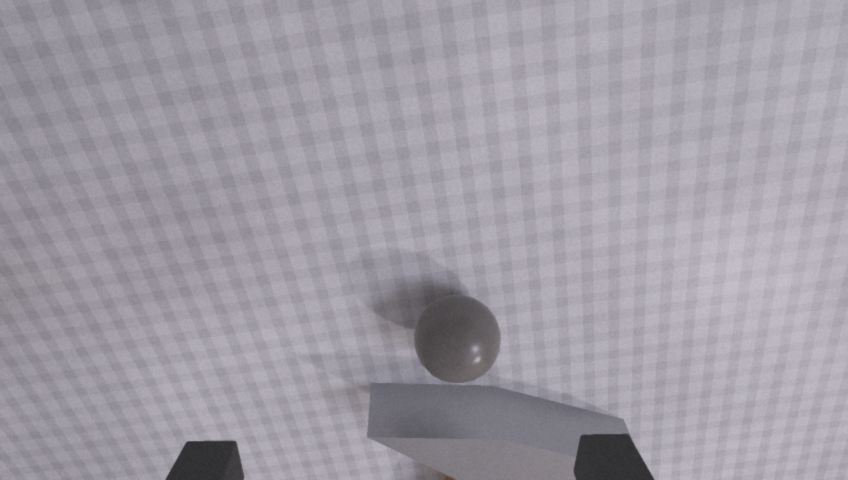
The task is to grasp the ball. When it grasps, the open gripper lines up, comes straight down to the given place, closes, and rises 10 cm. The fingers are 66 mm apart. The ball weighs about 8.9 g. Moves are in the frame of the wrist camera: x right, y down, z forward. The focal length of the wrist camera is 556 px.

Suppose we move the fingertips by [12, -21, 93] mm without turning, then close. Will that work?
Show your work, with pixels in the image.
Open fingertips: [359, 301] and [540, 299]
Their height above the table: 2 mm
Way in: clear.
The fingers overlap it by 28 mm from their tips.
Width at the pads: 30 mm
Once gripped, the pads press on it about 10° from head-on.
Weight: about 8.9 g
Center of mass: [457, 338], 7 mm horizontally from the middle of where it's gripped
The pads can hold that.
Answer: Yes.

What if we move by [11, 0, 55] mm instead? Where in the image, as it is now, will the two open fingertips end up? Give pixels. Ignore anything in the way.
[338, 386] and [561, 383]
